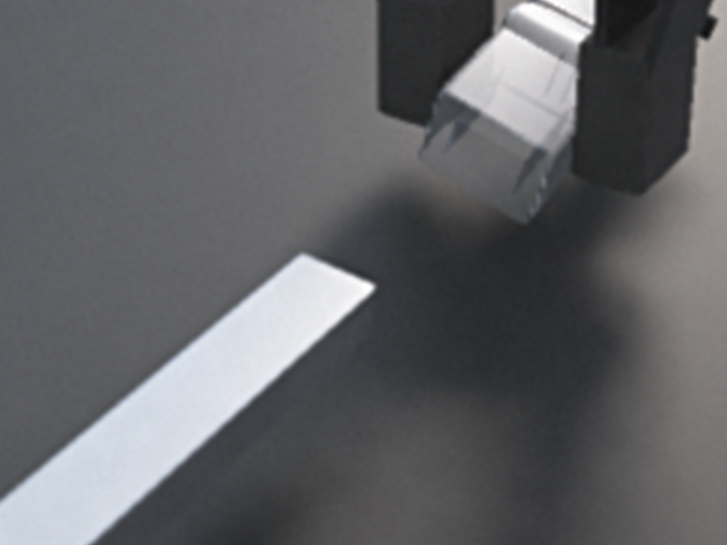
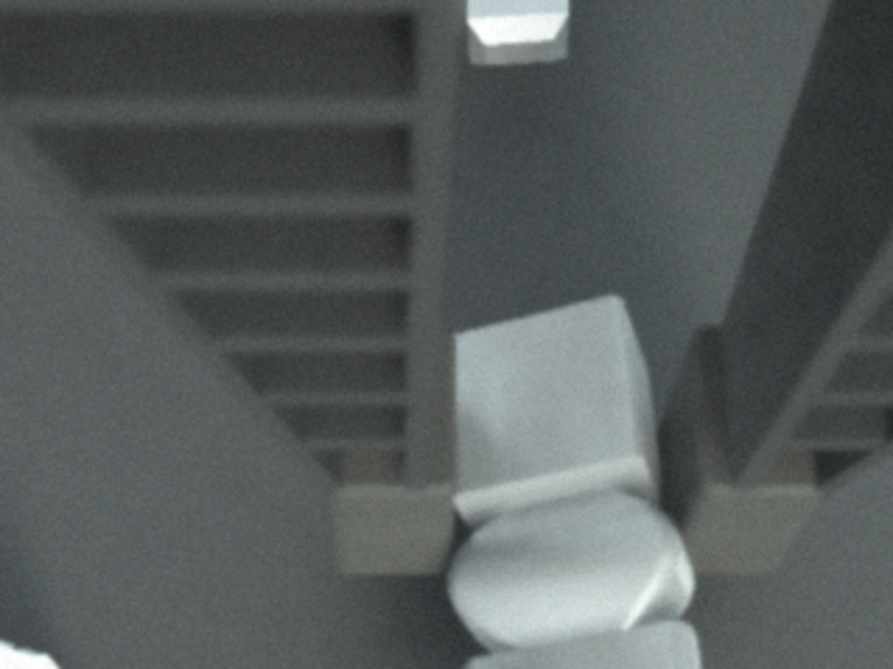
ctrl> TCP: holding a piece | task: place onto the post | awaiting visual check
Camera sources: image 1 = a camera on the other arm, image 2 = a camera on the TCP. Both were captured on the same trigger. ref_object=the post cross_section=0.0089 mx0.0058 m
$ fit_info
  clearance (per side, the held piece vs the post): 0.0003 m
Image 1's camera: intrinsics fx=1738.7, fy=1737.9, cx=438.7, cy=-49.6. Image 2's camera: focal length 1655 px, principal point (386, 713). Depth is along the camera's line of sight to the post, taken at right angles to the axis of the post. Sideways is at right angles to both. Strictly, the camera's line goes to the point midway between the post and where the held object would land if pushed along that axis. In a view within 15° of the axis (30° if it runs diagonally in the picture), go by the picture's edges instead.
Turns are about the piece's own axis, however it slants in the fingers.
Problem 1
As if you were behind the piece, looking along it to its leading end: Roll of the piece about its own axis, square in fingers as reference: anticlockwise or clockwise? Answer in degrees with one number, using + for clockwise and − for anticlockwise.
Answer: -19.2

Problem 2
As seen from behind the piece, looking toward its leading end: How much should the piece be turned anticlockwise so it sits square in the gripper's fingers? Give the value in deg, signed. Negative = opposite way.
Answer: -19.2

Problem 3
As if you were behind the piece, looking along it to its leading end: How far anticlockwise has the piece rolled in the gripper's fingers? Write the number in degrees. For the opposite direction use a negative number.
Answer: 19.2
